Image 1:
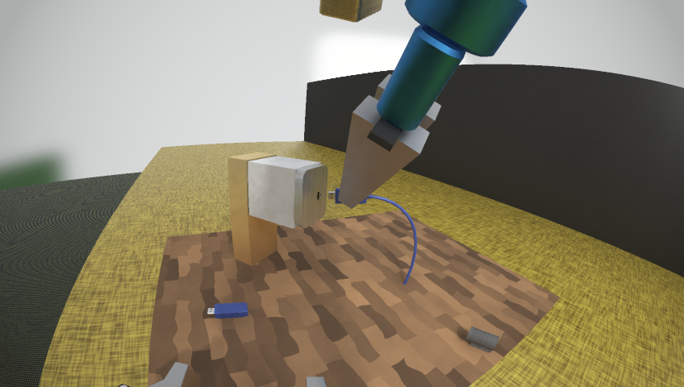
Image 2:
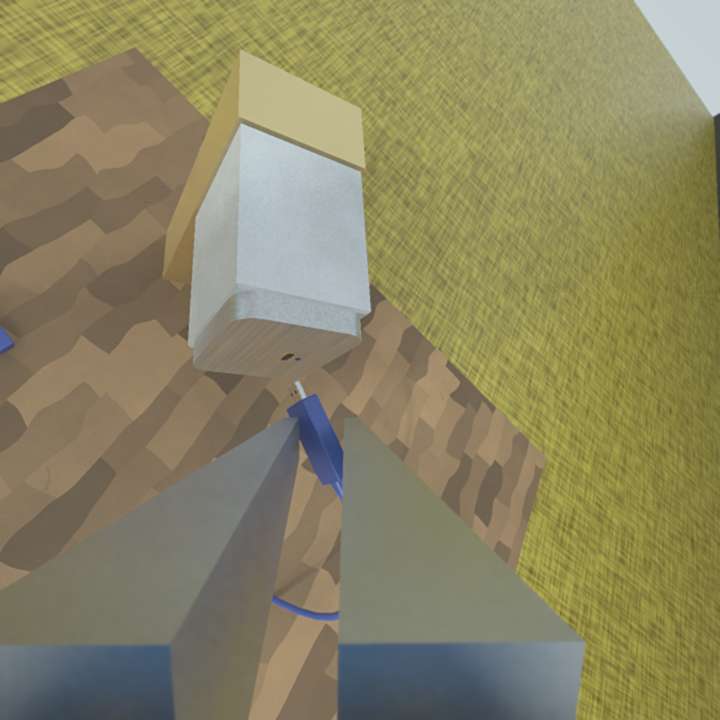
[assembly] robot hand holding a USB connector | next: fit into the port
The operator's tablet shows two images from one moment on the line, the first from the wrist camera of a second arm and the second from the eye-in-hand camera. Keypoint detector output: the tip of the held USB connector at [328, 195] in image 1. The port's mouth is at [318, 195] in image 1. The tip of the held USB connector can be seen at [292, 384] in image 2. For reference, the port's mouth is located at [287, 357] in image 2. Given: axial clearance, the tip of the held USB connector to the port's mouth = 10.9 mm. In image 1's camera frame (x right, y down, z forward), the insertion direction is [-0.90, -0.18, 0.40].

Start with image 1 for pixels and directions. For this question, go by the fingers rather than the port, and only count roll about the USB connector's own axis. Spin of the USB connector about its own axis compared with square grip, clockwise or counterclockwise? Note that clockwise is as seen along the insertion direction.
clockwise

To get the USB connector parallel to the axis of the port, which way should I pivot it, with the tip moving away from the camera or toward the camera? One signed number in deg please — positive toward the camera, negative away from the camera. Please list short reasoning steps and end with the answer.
If it were straight, the USB connector would be seen about 64° from end-on
It's seen about 86° from end-on
Its back end leans 86 - 64 = 22° away from the camera, so its tip points toward the camera
Answer: -22

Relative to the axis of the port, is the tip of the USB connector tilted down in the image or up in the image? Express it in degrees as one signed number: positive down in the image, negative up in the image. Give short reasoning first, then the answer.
Tip at [328, 195]
10 mm back along its center line: [338, 195]
If it were straight, that would be at [337, 197]
The difference has a component of 1.9 px up in the image
At about 1.01 px/mm, that's 1.9 / 1.01 = 1.9 mm
Its back end leans asin(1.9 / 10) = 11° that way, so its tip points down in the image
Answer: 11

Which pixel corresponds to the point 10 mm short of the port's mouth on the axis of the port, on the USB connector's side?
[326, 197]

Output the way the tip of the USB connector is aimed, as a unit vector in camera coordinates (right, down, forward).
[-1.00, -0.02, 0.02]

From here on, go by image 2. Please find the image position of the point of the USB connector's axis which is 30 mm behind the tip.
[327, 459]

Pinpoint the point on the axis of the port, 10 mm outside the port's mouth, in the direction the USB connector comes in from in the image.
[287, 382]

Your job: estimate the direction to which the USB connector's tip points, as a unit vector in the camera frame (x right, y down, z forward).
[-0.43, -0.90, 0.10]

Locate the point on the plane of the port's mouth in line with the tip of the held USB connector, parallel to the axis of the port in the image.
[292, 355]

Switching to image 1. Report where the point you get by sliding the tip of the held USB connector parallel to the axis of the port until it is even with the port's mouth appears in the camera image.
[319, 193]
